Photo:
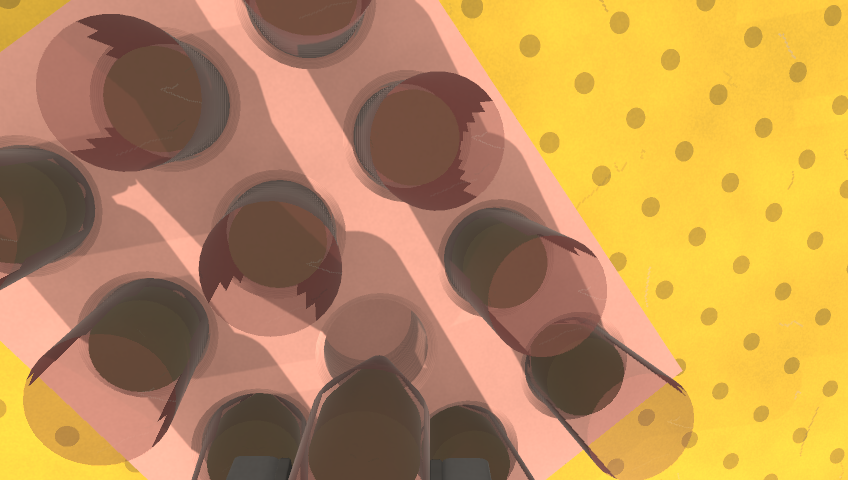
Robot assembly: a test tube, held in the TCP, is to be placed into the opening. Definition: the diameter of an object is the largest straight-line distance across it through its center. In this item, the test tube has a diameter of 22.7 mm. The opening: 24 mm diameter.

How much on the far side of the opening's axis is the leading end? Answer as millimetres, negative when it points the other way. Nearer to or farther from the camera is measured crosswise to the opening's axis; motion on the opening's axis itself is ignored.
2

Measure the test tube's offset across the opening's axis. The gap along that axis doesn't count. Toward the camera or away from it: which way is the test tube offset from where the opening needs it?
Away

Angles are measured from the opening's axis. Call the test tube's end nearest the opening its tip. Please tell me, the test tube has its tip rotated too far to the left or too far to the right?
Too far to the right.

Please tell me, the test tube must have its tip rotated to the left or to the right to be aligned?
To the left.

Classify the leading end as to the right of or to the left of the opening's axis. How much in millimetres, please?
Left, 1 mm

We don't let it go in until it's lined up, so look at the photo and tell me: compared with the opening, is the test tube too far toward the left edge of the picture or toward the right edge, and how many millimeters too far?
Toward the left edge, 1 mm

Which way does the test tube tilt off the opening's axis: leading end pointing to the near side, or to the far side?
Near side

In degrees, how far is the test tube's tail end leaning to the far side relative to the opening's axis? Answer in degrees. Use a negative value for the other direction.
4

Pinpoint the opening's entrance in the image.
[377, 352]

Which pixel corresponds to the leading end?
[379, 366]

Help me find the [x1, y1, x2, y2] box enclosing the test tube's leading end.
[366, 355, 391, 377]

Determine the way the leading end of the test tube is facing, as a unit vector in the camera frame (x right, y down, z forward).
[0.01, -0.31, 0.95]

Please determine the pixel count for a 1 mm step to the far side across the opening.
4.1

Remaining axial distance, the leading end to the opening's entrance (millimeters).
4 mm

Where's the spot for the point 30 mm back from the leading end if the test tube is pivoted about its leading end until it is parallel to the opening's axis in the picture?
[399, 434]

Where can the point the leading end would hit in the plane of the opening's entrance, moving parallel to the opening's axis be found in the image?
[377, 360]
